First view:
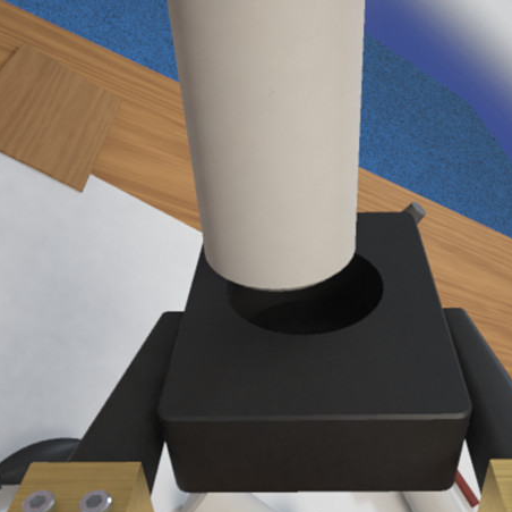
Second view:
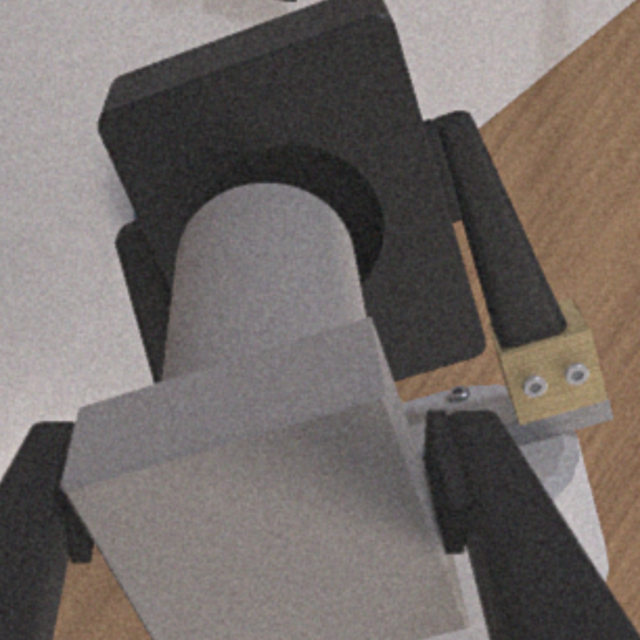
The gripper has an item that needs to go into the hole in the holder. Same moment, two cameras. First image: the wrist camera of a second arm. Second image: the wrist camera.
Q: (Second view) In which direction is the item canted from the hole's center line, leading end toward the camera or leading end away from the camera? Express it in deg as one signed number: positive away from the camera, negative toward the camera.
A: 0
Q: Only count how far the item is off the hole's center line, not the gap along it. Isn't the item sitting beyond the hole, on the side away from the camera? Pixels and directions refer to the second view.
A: Yes
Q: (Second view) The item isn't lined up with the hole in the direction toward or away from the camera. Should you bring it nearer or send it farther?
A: Nearer
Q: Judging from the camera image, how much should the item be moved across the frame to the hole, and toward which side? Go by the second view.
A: 4.5 mm toward the right
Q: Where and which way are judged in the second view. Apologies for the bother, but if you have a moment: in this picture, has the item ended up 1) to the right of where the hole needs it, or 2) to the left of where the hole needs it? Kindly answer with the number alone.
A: 2
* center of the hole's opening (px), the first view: (304, 284)
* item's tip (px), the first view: (280, 253)
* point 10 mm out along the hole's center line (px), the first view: (303, 241)
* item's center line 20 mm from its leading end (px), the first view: (275, 155)
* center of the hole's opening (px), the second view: (290, 234)
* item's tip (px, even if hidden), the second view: (265, 260)
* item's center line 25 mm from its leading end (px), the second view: (268, 338)
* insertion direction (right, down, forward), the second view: [-0.01, -0.53, 0.85]
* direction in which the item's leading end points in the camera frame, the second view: [-0.01, -0.54, 0.84]
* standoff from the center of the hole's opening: 7.2 mm
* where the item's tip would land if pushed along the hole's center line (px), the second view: (264, 241)
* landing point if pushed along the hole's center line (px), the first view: (282, 283)
